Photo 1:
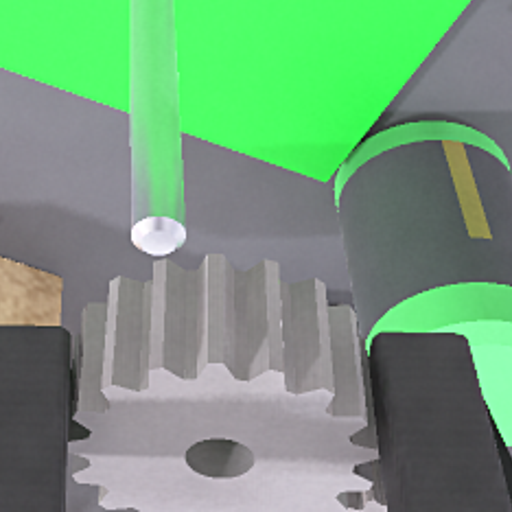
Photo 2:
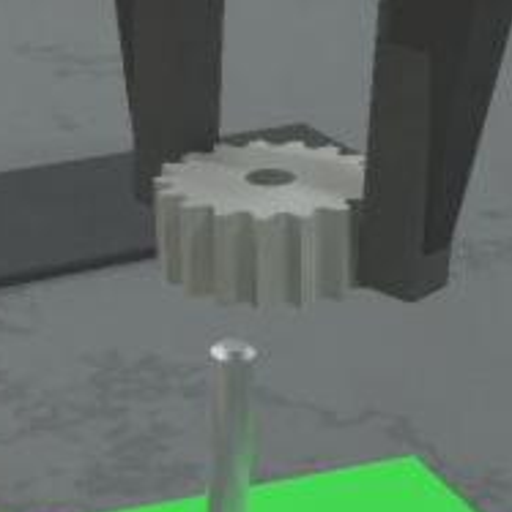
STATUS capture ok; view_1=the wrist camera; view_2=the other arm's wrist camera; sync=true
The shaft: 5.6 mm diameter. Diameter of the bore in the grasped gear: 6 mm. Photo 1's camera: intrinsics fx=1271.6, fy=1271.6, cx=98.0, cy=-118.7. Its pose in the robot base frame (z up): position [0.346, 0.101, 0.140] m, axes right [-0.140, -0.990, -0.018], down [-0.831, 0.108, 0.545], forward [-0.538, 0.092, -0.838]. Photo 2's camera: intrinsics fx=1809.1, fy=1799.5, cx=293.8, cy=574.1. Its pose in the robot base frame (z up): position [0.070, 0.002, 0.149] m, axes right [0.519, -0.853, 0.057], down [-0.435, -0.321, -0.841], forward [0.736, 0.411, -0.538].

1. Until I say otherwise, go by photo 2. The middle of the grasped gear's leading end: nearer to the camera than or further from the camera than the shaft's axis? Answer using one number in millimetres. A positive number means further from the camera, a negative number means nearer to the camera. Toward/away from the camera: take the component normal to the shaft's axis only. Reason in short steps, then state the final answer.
Photo 2: leading end at (271,265), shaft at (233,344)
Photo 1: leading end at (219,348), shaft at (158,243)
Let g be the gap along the axis, d the offset away from photo 2's camera, and s the offset to the right in photo 2
s ≈ 4.1 mm
In photo 2 it looks 9.7 mm out along the axis: 0.9 g + 0.43 d = 9.7
In photo 1 it looks 9.6 mm out along the axis: 0.75 g - 0.53 d - 0.39 s = 9.6
Solving: g = 12.5 mm, d = -3.5 mm
Answer: -3.5
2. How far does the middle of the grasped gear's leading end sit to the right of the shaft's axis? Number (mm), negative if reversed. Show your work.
Leading end at (271,265), shaft at (233,344)
Gap along the axis ≈ 12.5 mm
Pushed straight on, it lands at (265,358)
Its miss has a component of 33.0 px to the right
Scale that way ≈ 8.03 px/mm
Offset = 33.0 / 8.03 = 4.1 mm
Answer: +4.1
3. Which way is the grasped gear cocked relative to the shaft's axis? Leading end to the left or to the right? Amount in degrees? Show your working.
Leading end at (271,265)
10 mm back along its center line: (270,185)
If it were straight, that would be at (275,186)
The difference has a component of 5.1 px to the left
At about 8.54 px/mm, that's 5.1 / 8.54 = 0.6 mm
Its rear end leans asin(0.6 / 10) = 3° that way, so its leading end points to the right
Answer: Right, 3 deg
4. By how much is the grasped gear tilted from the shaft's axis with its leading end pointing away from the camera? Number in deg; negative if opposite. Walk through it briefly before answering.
If it were straight, the grasped gear would be seen about 67° from end-on
It's seen about 68° from end-on
Its rear end leans 68 - 67 = 1° further from the camera, so its leading end points nearer to the camera
Answer: -1
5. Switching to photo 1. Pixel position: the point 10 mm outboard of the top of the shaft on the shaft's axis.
(160,325)
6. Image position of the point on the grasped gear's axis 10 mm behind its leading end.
(219,448)
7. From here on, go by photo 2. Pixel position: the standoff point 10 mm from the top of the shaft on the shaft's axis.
(236,271)
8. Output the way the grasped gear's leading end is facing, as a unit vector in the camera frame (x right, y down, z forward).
[0.00, 0.85, 0.53]
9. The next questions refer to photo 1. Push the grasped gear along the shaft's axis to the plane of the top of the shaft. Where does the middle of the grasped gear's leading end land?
(211,244)
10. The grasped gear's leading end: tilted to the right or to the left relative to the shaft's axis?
Right
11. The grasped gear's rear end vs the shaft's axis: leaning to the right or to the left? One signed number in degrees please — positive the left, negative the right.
+3
